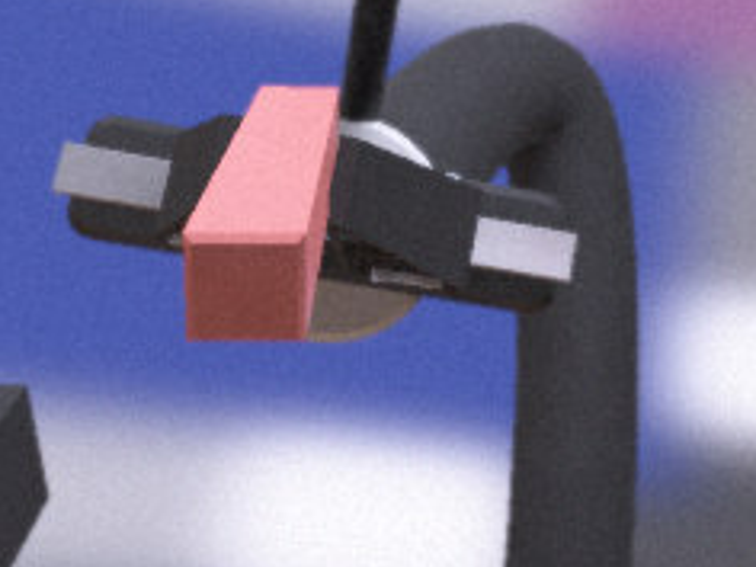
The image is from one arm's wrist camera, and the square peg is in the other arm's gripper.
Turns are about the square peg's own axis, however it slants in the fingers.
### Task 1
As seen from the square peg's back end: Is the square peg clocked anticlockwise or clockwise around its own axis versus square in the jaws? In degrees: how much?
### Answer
9° clockwise
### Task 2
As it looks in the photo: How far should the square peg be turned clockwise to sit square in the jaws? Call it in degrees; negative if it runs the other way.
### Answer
9
